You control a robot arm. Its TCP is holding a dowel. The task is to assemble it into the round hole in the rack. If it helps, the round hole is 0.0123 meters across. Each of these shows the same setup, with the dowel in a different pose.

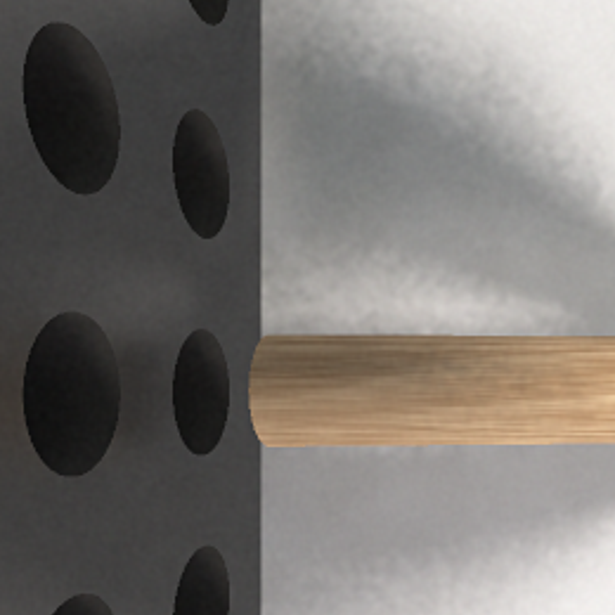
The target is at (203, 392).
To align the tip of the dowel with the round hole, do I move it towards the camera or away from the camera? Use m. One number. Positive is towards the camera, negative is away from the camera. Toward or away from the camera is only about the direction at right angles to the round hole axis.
0.0001
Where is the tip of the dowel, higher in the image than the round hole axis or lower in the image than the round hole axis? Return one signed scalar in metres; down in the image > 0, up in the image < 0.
-0.0002
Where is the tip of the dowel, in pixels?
(271, 390)

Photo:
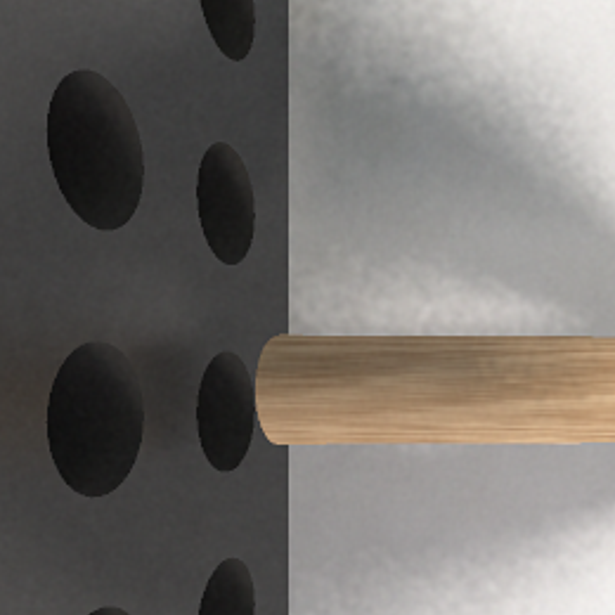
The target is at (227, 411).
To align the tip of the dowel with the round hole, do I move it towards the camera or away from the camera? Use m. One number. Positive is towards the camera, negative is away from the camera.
-0.0010
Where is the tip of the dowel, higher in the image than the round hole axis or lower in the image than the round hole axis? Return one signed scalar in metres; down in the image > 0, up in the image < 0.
-0.0022
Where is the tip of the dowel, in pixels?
(279, 389)

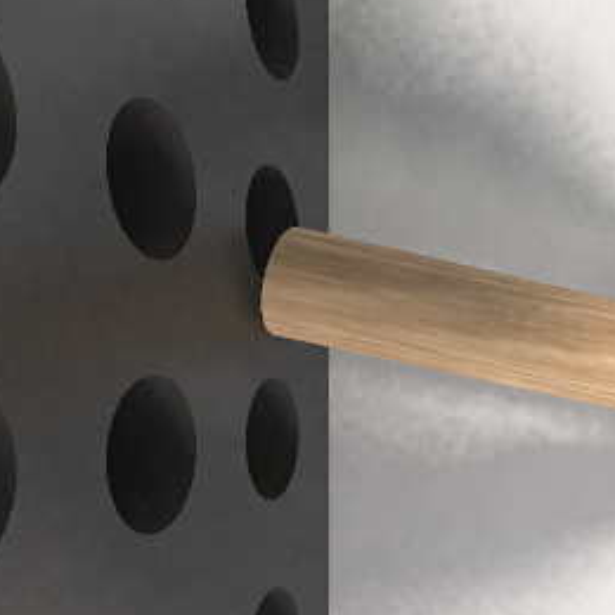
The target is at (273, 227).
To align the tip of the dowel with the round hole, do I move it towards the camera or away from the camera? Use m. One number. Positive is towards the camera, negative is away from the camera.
-0.0008
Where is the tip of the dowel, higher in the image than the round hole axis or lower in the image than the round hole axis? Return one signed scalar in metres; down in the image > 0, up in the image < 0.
0.0053
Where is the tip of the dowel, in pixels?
(287, 281)

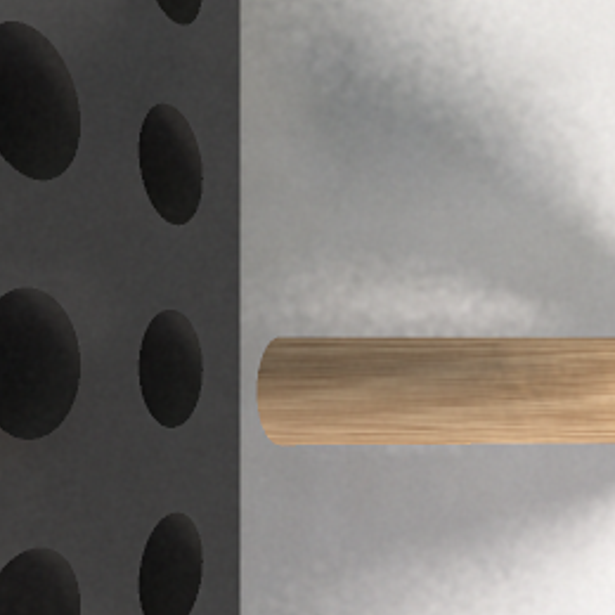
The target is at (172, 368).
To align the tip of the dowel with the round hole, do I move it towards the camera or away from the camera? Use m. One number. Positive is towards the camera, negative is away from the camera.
-0.0027
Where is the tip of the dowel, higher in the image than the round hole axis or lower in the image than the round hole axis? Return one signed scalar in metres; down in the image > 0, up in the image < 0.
0.0023
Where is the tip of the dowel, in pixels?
(281, 391)

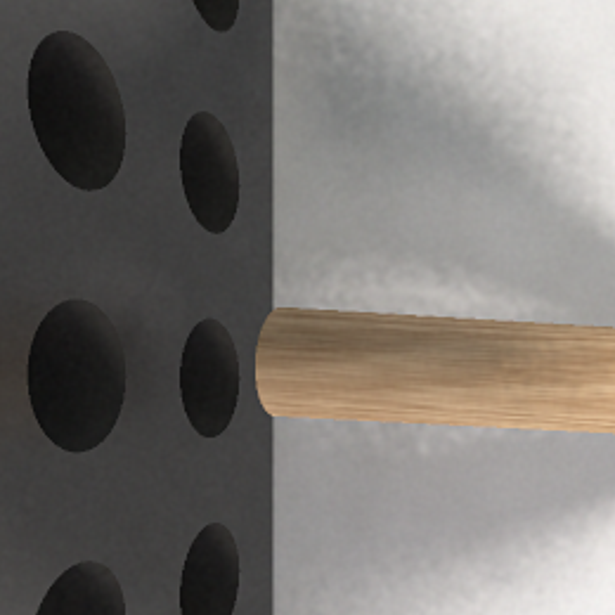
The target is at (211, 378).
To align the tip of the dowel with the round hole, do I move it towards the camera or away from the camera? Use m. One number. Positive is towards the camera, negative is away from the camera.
-0.0025
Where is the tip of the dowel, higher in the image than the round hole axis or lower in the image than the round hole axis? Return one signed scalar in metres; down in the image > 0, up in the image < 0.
-0.0017
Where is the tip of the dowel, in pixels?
(279, 361)

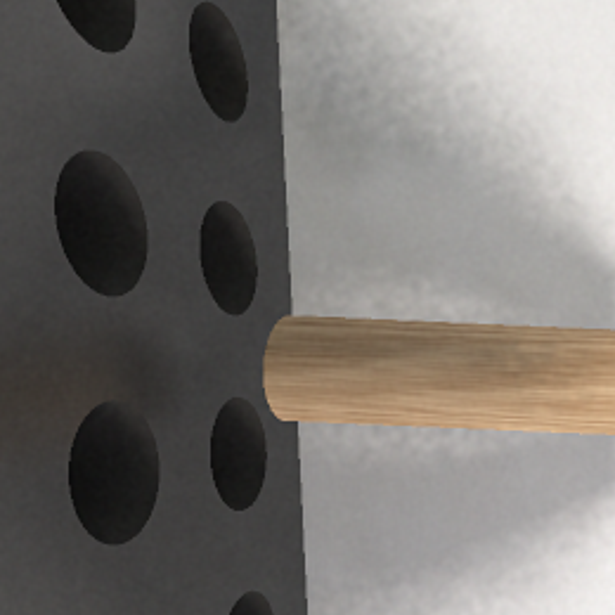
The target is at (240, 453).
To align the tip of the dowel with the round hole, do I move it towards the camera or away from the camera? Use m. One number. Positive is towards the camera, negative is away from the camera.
-0.0039
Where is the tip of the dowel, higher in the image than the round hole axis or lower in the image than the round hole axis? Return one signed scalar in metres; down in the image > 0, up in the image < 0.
-0.0088
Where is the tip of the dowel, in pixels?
(289, 368)
